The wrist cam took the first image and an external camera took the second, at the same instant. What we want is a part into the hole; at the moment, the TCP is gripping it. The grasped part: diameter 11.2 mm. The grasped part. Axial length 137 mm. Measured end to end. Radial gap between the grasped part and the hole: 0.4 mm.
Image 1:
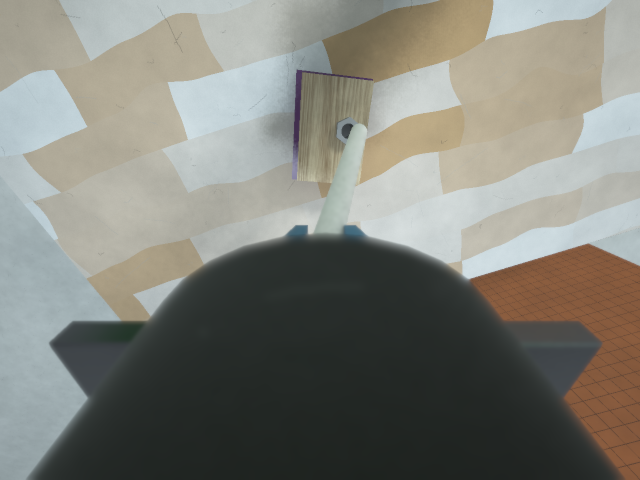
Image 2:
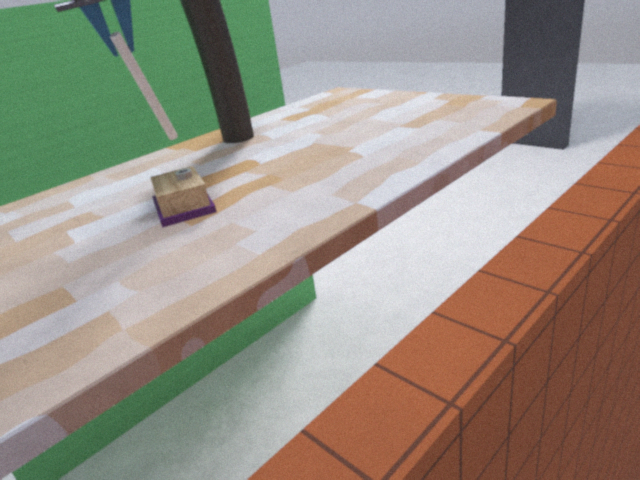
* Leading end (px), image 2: (173, 136)
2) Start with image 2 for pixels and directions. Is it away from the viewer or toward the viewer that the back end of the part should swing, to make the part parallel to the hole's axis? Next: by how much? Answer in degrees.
18° away
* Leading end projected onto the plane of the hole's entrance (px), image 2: (182, 171)
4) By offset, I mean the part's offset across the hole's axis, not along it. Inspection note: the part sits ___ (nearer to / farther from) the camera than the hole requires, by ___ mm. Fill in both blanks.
Farther from, 1.4 mm
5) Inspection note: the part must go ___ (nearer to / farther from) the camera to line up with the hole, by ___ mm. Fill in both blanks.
Nearer to, 1.4 mm
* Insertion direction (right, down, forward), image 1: [-0.08, -0.42, 0.90]
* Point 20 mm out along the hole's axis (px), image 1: (352, 132)
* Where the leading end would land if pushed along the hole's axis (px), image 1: (348, 129)
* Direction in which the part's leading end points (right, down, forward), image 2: [0.24, 0.63, 0.74]
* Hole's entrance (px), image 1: (348, 131)
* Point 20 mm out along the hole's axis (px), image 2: (179, 156)
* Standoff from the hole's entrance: 45.7 mm
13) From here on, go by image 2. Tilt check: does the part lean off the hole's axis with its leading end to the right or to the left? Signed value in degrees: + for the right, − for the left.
13
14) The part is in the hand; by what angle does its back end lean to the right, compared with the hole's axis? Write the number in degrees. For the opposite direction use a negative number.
-13
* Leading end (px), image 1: (359, 132)
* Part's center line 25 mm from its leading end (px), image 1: (355, 145)
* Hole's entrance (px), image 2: (183, 171)
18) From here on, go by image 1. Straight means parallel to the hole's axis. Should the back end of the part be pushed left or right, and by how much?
Right, 16°
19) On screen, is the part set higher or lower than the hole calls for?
higher
